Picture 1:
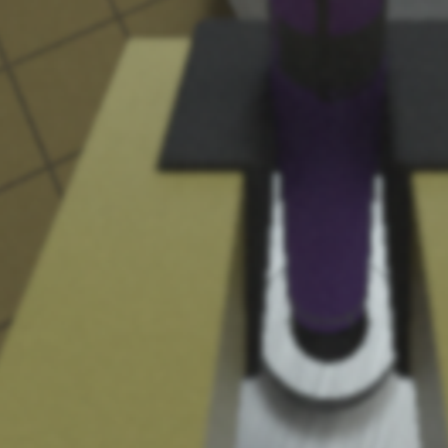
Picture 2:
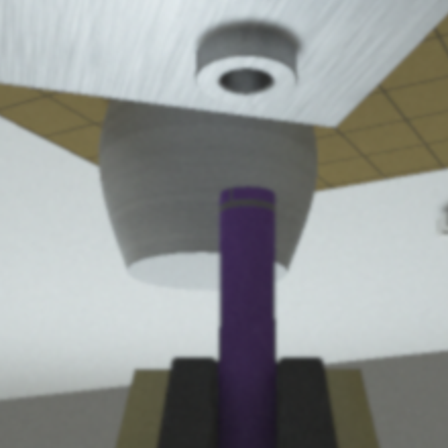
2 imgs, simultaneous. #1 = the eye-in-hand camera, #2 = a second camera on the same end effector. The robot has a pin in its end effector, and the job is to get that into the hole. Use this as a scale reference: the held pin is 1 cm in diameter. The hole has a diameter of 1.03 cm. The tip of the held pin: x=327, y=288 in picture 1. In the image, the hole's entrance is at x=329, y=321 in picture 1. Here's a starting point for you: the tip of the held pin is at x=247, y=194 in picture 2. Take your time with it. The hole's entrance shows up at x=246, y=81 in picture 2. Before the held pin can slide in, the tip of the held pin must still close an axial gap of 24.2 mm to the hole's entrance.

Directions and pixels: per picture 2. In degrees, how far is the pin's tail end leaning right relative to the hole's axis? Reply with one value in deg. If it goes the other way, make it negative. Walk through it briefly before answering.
Leading end at x=247, y=194
30 mm back along its center line: x=247, y=363
If it were straight, that would be at x=247, y=362
The difference has a component of 0.1 px left
At about 5.9 px/mm, that's 0.1 / 5.9 = 0.0 mm
Its tail end leans asin(0.0 / 30) = 0° that way
=> 0
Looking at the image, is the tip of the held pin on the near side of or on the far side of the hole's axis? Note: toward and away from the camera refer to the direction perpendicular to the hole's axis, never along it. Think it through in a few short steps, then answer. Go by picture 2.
Picture 2: leading end at x=247, y=194, hole at x=246, y=81
Picture 1: leading end at x=327, y=288, hole at x=329, y=321
Let g be the gap along the axis, d the offset away from picture 2's camera, and s the offset to the right in picture 2
s ≈ 0.2 mm
In picture 2 it looks 19.5 mm out along the axis: 0.89 g + 0.46 d = 19.5
In picture 1 it looks 3.6 mm out along the axis: 0.31 g + 0.95 d = 3.6
Solving: g = 24.0 mm, d = -4.0 mm
=> near side
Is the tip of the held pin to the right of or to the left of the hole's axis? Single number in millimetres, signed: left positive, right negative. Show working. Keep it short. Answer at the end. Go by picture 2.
Leading end at x=247, y=194, hole at x=246, y=81
Gap along the axis ≈ 24.2 mm
Pushed straight in, it lands at x=247, y=71
Its miss has a component of 1.0 px right
Scale that way ≈ 5.31 px/mm
Offset = 1.0 / 5.31 = 0.2 mm
=> -0.2
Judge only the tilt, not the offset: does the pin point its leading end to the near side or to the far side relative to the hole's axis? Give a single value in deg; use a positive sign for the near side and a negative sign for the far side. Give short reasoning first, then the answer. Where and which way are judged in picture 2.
If it were straight, the pin would be seen about 71° from end-on
It's seen about 73° from end-on
Its tail end leans 73 - 71 = 2° to the far side, so its leading end points to the near side
=> 2
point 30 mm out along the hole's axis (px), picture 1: x=329, y=233
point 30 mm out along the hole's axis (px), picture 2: x=246, y=232
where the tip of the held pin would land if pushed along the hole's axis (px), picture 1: x=327, y=354
